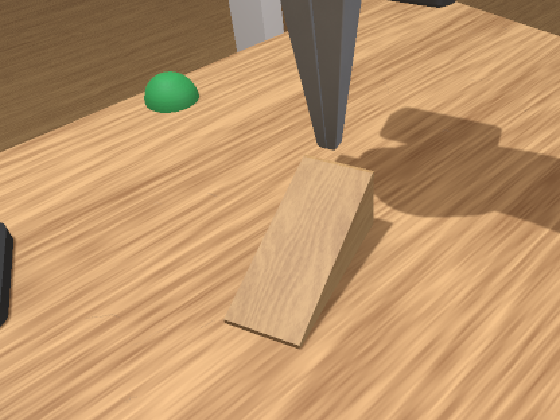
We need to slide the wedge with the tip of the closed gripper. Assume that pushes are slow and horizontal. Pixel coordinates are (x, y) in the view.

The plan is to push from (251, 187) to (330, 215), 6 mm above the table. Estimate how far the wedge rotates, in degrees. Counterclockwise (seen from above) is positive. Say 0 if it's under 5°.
-25
